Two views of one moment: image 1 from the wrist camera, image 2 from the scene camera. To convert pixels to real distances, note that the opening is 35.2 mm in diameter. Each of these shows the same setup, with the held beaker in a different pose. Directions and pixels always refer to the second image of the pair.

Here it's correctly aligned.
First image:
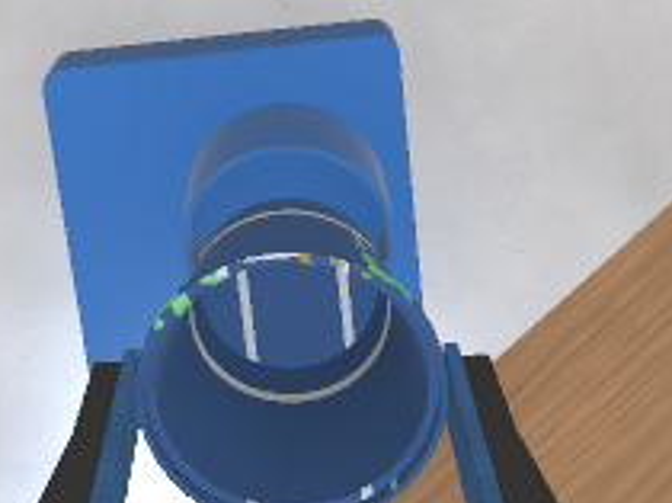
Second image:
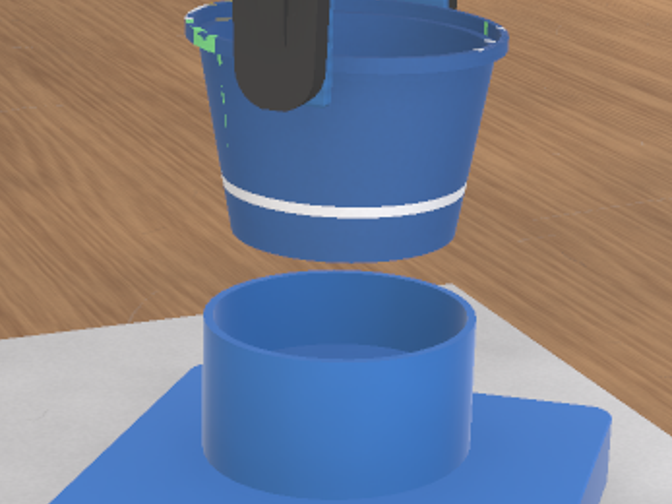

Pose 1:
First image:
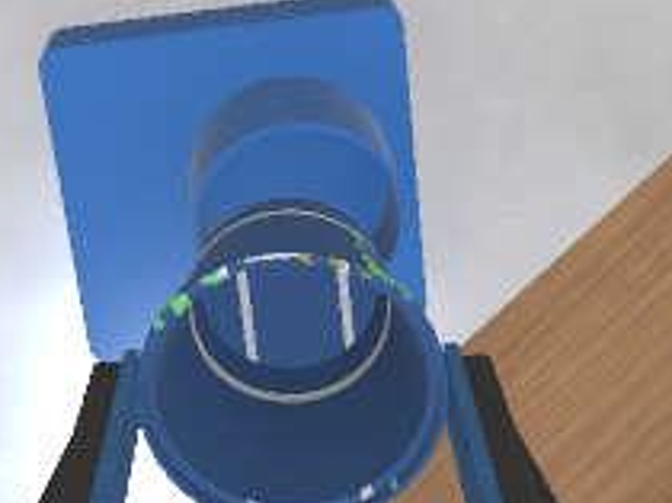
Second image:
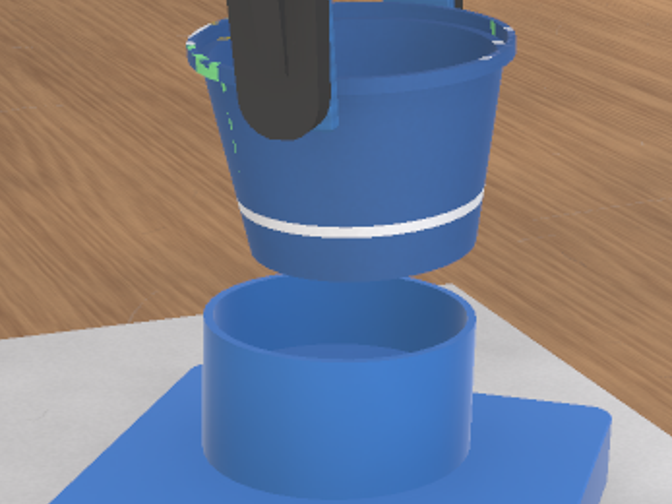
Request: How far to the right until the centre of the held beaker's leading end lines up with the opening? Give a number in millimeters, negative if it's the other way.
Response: -2.8
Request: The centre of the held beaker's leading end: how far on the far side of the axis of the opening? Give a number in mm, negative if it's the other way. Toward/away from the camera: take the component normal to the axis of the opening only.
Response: -4.0
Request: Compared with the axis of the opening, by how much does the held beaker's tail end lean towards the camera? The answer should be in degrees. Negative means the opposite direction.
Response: 2
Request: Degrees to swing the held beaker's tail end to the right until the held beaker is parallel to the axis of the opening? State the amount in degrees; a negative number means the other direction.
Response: 4
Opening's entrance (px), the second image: (342, 313)
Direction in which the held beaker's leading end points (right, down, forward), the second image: [-0.03, 0.94, 0.34]
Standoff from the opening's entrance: 12.1 mm

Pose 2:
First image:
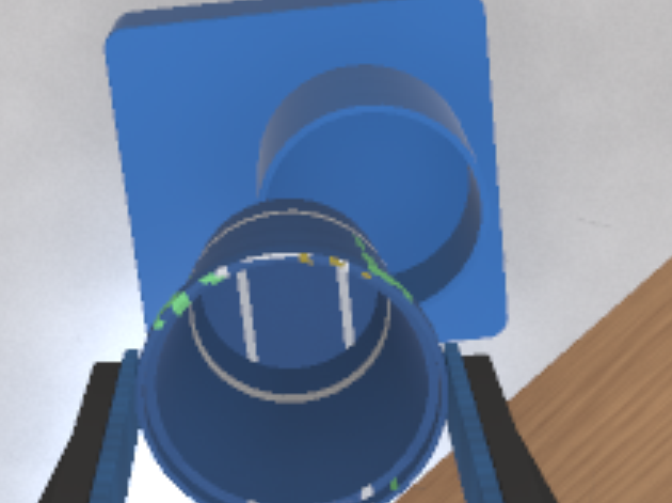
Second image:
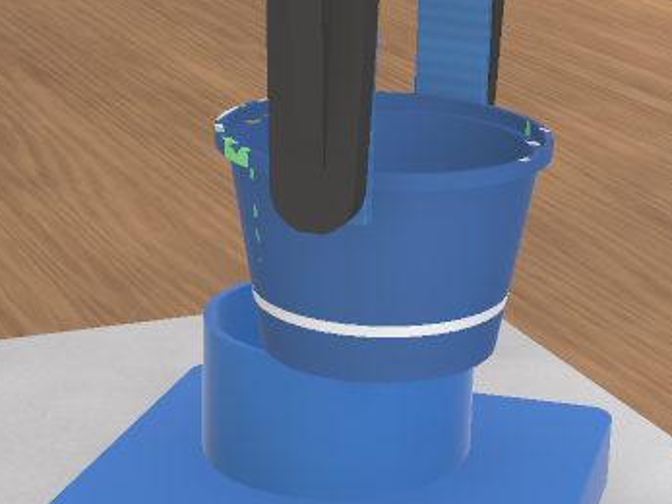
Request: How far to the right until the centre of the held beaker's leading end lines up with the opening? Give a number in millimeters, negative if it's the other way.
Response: -5.2
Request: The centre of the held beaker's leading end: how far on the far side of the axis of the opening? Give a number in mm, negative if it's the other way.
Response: -16.7
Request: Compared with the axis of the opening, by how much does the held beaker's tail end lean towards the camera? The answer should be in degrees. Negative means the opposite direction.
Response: 0
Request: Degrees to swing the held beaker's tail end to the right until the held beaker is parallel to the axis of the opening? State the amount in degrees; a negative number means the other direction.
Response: 0
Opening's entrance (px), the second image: (342, 313)
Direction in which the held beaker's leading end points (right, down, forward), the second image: [-0.09, 0.95, 0.29]
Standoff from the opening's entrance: 2.6 mm

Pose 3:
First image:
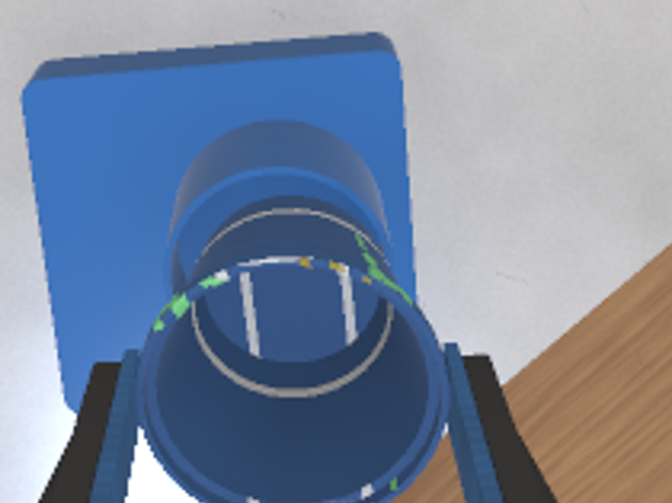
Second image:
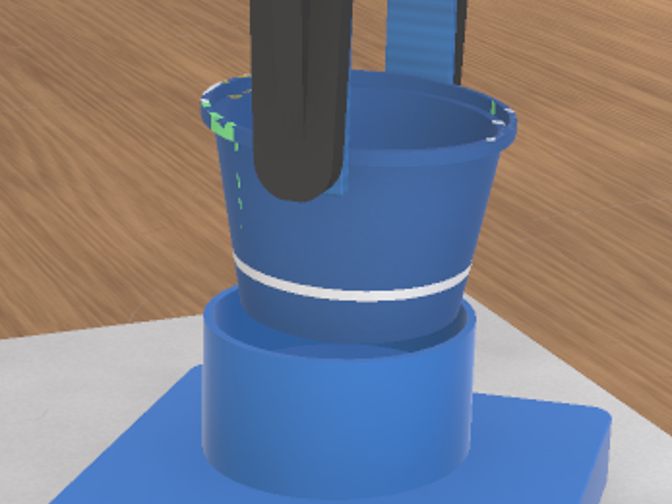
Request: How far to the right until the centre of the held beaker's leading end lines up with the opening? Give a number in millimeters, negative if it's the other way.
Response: -1.3
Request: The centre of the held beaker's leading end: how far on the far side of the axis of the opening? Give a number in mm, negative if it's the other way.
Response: 1.7
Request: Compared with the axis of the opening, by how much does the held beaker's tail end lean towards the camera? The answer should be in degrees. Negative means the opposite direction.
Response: 1
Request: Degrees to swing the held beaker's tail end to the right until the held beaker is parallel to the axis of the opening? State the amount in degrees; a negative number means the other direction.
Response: -1
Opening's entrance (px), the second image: (342, 313)
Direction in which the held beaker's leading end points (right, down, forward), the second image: [-0.12, 0.94, 0.31]
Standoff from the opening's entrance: 1.0 mm
